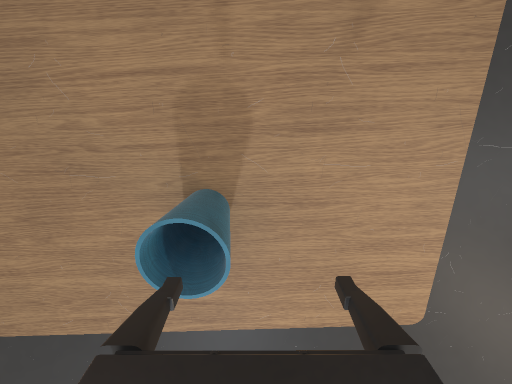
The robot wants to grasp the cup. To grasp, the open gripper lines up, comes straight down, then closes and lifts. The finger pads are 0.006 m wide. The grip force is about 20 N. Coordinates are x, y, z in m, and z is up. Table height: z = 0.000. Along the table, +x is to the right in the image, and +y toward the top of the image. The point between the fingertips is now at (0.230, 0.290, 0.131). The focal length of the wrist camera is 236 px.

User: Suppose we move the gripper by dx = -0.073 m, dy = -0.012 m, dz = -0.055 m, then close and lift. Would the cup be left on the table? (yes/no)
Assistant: yes
